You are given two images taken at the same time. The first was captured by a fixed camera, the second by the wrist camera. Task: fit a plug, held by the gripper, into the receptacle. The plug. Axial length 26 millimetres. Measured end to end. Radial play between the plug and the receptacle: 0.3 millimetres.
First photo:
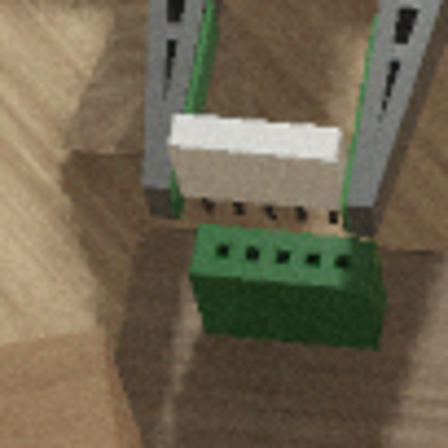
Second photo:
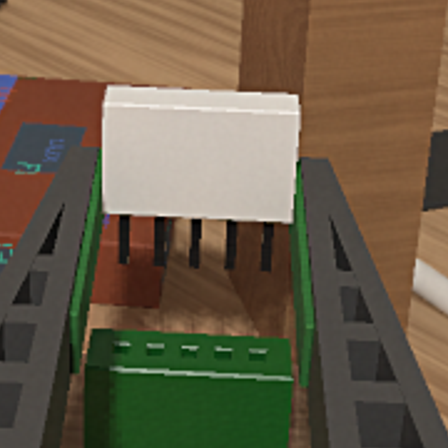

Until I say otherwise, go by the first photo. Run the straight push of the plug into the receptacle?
Yes. It's lined up and straight, so guide it straight in.
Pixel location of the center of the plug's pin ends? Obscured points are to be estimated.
(272, 214)
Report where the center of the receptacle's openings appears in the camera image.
(282, 256)
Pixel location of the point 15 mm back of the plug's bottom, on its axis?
(262, 171)
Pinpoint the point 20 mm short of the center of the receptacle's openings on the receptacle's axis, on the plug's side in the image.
(269, 201)
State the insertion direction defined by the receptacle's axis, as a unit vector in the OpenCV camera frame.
[0.01, 0.44, 0.90]
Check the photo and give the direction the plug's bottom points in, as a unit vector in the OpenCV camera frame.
[0.01, 0.44, 0.90]
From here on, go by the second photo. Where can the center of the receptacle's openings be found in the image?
(189, 351)
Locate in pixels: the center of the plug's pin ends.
(194, 265)
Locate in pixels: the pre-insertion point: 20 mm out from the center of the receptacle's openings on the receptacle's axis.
(195, 235)
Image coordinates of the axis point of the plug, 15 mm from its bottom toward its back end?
(198, 172)
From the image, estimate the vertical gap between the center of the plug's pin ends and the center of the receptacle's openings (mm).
15
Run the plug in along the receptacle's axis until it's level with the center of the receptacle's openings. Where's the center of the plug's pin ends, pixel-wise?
(190, 352)
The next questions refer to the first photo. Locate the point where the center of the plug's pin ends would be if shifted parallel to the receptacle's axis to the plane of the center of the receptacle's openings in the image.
(282, 255)
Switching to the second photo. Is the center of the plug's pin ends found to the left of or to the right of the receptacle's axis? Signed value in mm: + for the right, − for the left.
0
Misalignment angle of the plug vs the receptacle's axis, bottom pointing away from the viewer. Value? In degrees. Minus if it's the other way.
0
